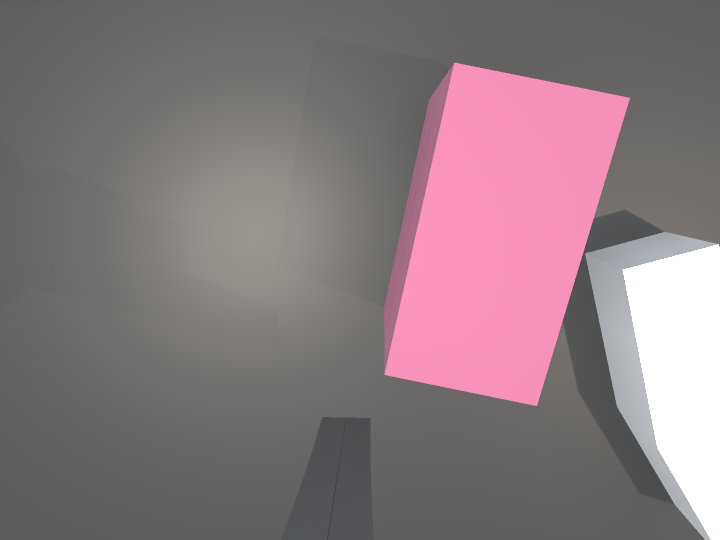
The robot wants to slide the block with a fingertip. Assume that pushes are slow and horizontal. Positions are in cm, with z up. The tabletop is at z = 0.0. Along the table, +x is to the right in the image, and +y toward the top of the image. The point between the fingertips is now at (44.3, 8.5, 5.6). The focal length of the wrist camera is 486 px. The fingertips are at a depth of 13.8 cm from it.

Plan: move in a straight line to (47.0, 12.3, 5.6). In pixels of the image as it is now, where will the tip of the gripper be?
(445, 307)

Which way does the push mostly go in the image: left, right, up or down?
up

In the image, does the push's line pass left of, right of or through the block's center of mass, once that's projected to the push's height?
Through it

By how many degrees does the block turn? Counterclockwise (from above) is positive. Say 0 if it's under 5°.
0

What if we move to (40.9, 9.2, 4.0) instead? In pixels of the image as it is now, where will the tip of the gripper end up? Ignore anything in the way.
(240, 386)

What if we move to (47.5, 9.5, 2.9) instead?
(448, 367)

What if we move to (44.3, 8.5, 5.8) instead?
(344, 440)

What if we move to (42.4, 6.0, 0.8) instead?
(306, 425)

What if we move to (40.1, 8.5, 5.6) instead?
(200, 431)

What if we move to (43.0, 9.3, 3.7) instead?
(308, 377)

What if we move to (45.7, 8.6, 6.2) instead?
(397, 443)
